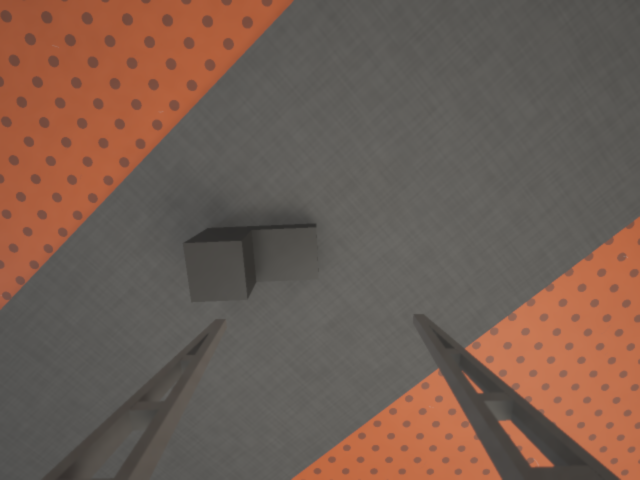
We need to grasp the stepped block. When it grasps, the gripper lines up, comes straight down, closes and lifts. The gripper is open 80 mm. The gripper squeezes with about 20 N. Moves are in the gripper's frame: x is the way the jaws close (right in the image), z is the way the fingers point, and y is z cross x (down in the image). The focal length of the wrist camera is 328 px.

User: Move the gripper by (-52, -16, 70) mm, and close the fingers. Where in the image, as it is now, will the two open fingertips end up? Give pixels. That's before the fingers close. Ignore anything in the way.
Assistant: (170, 247) and (299, 244)

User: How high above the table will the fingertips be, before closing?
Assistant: 27 mm

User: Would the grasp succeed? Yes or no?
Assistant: Yes
